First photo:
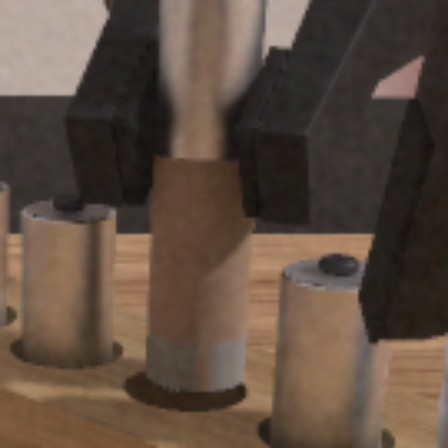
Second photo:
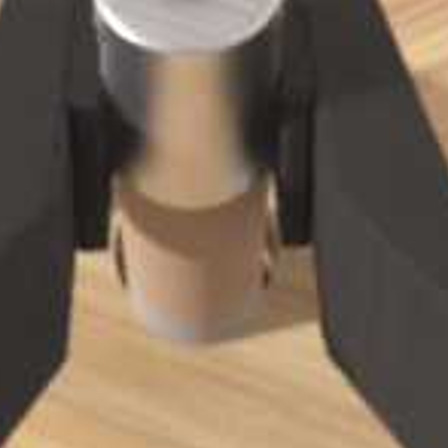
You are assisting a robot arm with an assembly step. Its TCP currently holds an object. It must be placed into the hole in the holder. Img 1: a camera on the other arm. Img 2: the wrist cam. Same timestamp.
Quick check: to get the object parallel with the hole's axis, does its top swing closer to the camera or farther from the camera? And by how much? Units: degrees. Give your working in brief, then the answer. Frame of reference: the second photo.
Lower end at (195, 284)
30 mm back along its center line: (191, 96)
If it were straight, that would be at (191, 96)
The difference has a component of 0.0 px farther from the camera
At about 14.07 px/mm, that's 0.0 / 14.07 = 0.0 mm
Its top leans asin(0.0 / 30) = 0° that way
Answer: 0°
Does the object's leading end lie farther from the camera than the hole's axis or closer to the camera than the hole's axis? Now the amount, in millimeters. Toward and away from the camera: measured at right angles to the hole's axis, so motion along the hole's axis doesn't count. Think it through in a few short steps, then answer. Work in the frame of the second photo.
The second photo: lower end at (195, 284), hole at (195, 248)
The first photo: lower end at (194, 377), hole at (185, 388)
Let g be the gap along the axis, d the offset away from the second photo's camera, and s the offset to the right in the second photo
s ≈ -0.1 mm
In the second photo it looks -2.8 mm out along the axis: 0.41 g + 0.91 d = -2.8
In the first photo it looks 1.2 mm out along the axis: 0.94 g - 0.34 d + 0.1 s = 1.2
Solving: g = 0.1 mm, d = -3.1 mm
Answer: closer, 3.1 mm
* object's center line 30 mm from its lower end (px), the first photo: (207, 101)
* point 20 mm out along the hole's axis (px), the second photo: (192, 129)
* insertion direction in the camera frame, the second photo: [0.01, 0.50, 0.86]
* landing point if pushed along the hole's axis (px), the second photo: (195, 285)
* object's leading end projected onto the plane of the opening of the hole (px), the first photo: (194, 379)
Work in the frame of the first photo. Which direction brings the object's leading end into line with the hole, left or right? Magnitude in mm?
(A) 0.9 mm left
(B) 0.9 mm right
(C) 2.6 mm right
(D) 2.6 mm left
A
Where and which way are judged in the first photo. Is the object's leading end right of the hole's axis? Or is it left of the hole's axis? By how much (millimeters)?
right, 0.9 mm
